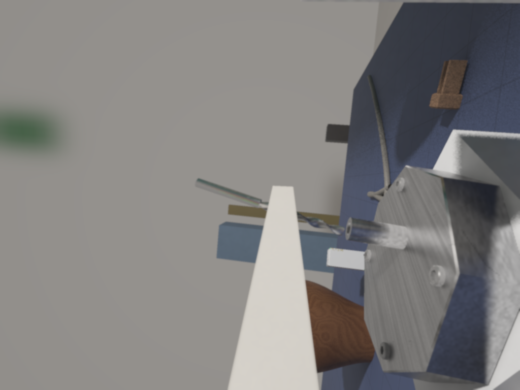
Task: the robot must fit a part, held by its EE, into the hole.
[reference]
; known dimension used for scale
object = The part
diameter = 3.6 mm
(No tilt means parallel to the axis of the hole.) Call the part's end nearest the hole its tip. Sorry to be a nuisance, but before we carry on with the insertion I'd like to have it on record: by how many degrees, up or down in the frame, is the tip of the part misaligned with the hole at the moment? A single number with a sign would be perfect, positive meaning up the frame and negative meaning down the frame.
-9°
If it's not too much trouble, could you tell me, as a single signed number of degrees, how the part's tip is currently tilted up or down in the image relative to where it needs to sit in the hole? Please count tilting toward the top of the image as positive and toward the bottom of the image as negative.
-9°
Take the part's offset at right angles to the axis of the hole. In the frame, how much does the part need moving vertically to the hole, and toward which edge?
1.6 mm, toward the top edge
